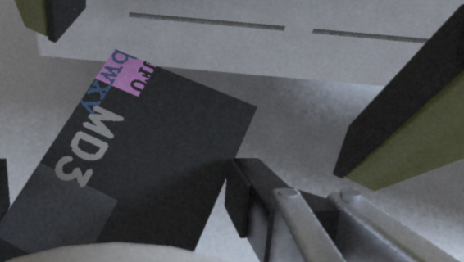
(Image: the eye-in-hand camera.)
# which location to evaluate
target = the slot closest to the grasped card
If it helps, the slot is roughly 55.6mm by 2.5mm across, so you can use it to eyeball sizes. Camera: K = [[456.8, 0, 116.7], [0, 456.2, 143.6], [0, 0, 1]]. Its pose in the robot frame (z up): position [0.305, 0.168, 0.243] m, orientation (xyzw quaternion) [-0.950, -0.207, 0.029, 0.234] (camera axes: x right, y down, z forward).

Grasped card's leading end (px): (183, 77)
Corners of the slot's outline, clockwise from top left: (129, 12), (286, 26), (283, 30), (128, 17)
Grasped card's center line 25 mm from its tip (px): (153, 132)
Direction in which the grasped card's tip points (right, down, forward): [0.46, -0.78, 0.42]
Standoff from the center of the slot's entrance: 19.8 mm
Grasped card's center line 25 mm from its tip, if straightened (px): (182, 140)
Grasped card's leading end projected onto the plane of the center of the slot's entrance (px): (184, 33)
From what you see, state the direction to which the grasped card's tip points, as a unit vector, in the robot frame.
[0.06, 1.00, 0.00]
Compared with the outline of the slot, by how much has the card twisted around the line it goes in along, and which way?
Anticlockwise, 2°.
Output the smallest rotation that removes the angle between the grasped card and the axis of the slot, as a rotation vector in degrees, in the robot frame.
[0, 0, 23]
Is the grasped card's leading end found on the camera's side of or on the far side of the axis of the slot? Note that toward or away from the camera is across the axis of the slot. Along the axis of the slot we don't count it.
Far side
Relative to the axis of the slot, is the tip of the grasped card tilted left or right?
Right
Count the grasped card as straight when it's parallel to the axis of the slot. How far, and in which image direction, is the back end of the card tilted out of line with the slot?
22° to the left
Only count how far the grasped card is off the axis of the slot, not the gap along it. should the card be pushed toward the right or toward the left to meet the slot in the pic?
toward the right
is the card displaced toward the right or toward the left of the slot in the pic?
toward the left
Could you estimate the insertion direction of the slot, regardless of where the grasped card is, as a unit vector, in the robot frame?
[-0.33, 0.94, 0.00]
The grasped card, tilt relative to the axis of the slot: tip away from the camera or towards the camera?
Away
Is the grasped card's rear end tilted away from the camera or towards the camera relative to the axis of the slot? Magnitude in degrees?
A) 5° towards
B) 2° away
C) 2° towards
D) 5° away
A
